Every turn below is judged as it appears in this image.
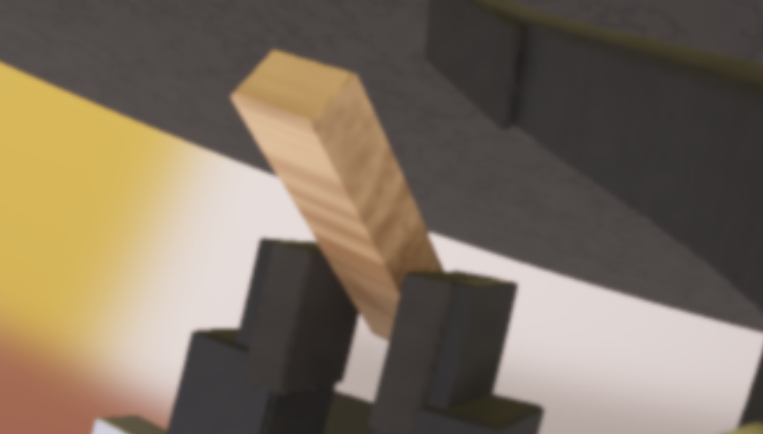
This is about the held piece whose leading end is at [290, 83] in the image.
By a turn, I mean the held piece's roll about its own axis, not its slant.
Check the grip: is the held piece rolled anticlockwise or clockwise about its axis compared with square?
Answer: clockwise
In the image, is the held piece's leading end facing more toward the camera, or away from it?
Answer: toward
